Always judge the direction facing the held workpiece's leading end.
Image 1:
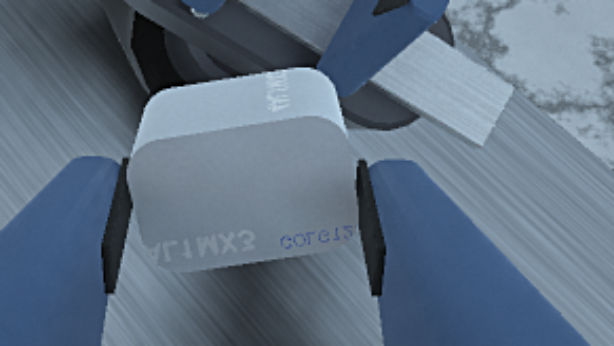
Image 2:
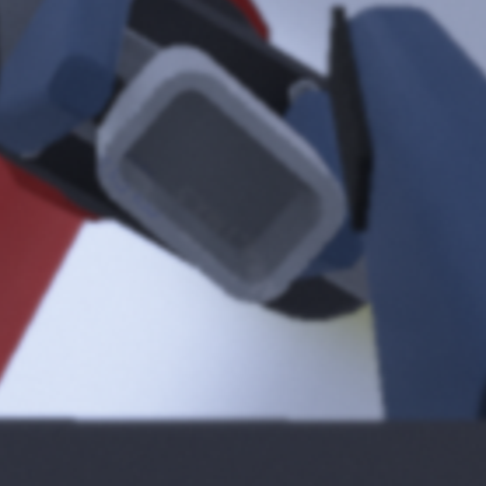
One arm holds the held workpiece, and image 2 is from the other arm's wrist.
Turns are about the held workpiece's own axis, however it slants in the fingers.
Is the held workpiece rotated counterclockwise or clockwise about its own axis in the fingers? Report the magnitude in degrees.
Clockwise, 10°
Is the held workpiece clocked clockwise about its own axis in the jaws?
Yes
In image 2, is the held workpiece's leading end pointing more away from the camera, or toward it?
Toward
